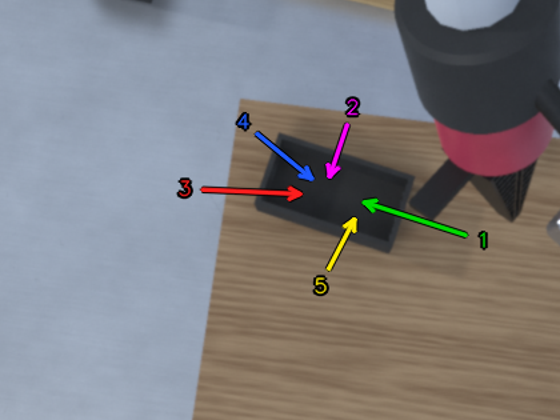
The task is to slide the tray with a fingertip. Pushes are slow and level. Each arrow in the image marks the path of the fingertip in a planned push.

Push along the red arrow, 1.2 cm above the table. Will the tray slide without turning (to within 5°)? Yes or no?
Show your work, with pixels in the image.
The push goes from (202, 189) to (300, 194).
In the image, it goes mostly right.
The center of mass is at (334, 195).
The push's line passes through the center of mass.
Pushing right, through the center of mass, slides it with almost no turn.
Answer: Yes
